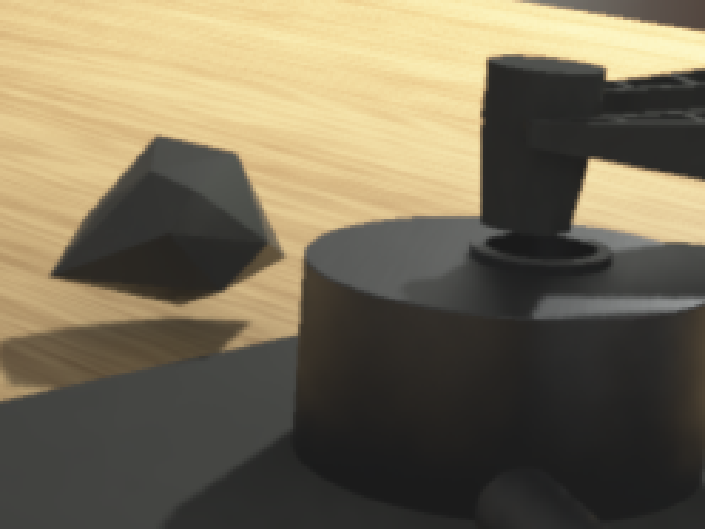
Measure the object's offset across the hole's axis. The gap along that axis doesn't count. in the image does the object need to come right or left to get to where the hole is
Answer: right

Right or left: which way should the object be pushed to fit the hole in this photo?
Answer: It should be pushed to the right.

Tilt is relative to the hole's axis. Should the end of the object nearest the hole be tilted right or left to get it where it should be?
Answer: right

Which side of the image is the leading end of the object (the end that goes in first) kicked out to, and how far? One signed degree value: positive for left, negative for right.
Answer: 2°

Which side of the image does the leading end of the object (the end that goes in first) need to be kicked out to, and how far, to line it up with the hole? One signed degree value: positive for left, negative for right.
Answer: -2°
